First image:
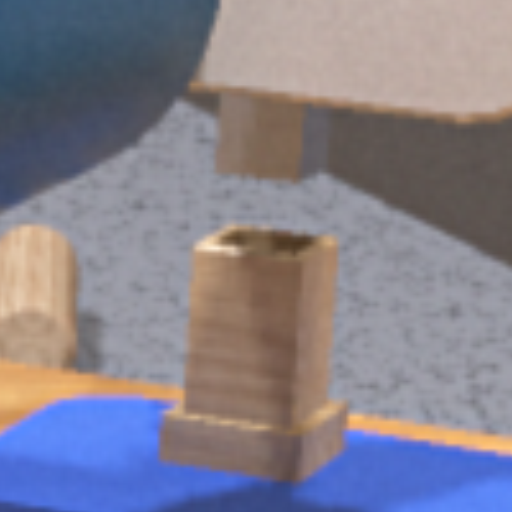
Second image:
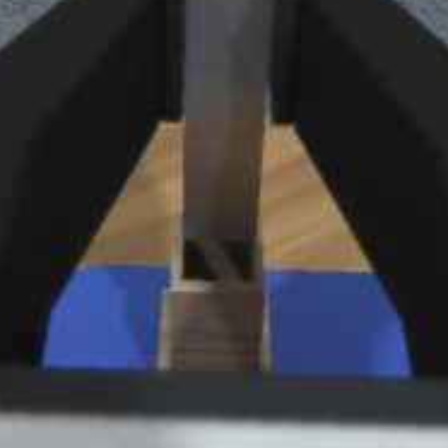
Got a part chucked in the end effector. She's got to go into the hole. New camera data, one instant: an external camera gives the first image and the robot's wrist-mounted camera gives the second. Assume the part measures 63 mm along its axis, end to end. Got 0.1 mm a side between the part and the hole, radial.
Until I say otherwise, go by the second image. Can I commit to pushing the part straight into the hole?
Yes. It's lined up and straight, so slide it straight in.

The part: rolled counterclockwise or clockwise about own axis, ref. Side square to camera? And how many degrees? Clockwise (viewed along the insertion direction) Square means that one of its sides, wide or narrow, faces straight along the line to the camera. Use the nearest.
counterclockwise, 2 deg
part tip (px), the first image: x=270, y=170
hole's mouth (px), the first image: x=266, y=240
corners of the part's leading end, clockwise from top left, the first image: x=214, y=172, x=243, y=157, x=326, y=168, x=298, y=183
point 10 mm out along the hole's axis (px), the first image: x=272, y=157
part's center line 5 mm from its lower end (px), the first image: x=273, y=129
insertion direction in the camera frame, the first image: [-0.04, 0.97, 0.23]
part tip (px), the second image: x=219, y=211
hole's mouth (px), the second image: x=218, y=251
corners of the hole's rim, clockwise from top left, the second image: x=183, y=221, x=252, y=223, x=254, y=282, x=181, y=280
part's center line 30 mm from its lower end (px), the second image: x=226, y=46
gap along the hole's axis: 8.4 mm
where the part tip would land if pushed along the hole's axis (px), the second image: x=217, y=250
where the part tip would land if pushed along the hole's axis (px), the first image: x=266, y=240
